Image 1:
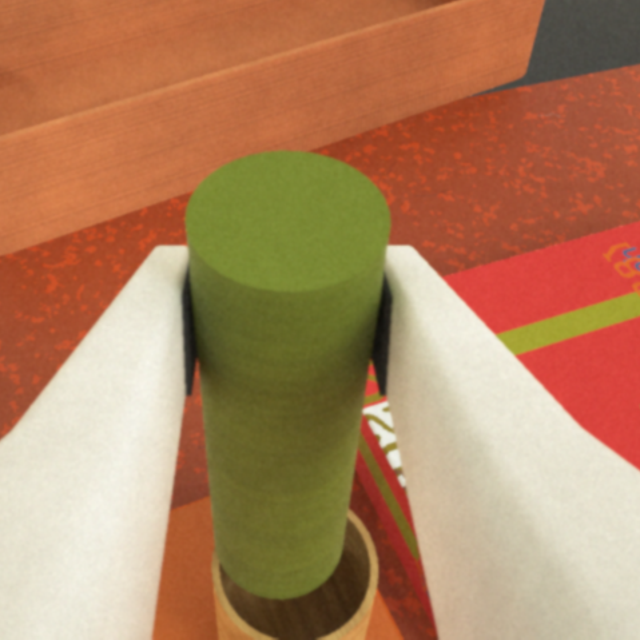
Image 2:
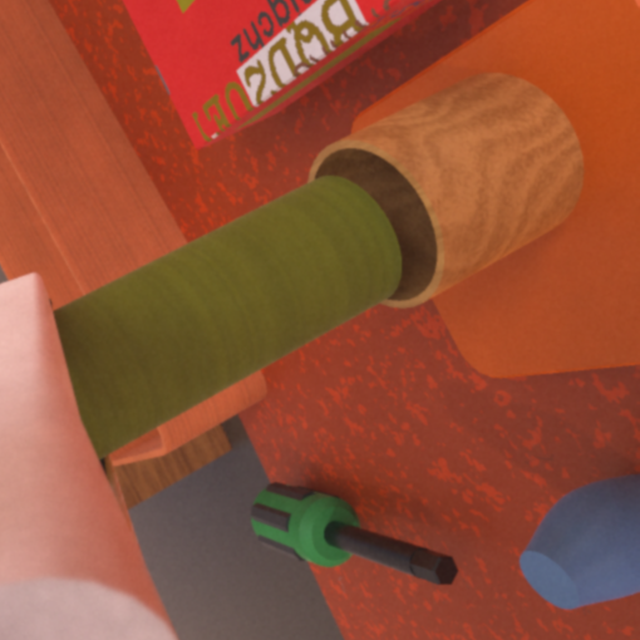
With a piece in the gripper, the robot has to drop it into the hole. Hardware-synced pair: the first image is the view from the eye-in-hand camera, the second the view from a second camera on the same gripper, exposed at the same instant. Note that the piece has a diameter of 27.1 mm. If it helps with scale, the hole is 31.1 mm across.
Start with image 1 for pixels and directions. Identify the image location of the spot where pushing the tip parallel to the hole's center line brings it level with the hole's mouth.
[278, 536]
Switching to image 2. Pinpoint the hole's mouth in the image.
[370, 226]
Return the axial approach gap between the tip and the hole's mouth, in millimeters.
1.0 mm
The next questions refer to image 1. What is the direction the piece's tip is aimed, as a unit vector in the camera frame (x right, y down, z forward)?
[0.00, 0.70, 0.72]
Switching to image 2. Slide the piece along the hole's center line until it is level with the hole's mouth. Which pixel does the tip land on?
[352, 238]
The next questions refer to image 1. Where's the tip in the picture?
[278, 534]
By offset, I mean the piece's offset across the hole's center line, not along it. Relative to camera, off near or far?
Far
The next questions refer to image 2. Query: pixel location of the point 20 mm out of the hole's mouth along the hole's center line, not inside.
[285, 271]
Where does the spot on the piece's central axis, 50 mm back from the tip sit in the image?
[132, 354]
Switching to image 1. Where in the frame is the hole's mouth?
[294, 563]
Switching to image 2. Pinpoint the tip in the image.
[347, 240]
